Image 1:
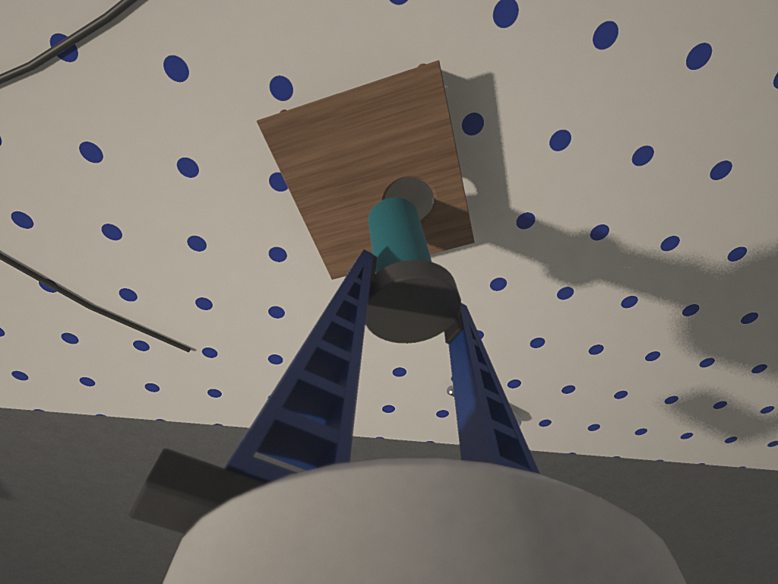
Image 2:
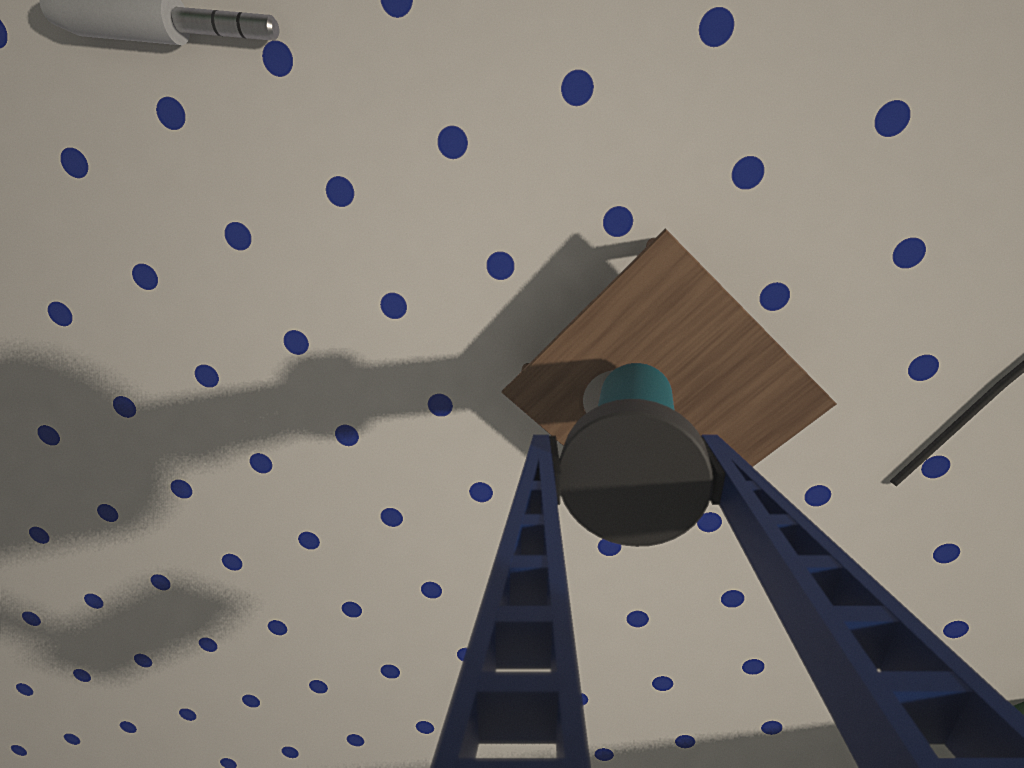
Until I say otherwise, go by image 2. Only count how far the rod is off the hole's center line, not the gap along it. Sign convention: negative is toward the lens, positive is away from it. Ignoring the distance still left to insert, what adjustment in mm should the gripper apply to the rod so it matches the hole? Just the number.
4.7
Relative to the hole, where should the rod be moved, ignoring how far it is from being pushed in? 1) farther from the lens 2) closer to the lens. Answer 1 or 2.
1
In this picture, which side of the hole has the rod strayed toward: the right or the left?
It has strayed toward the right.
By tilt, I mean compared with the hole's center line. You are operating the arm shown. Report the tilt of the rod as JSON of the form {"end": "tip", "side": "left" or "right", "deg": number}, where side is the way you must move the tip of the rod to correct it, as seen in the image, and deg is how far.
{"end": "tip", "side": "left", "deg": 7}
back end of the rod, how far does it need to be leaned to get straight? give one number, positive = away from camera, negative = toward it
+5°
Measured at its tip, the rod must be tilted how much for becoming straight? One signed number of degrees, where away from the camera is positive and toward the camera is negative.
-5°
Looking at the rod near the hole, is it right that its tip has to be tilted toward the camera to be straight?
Yes
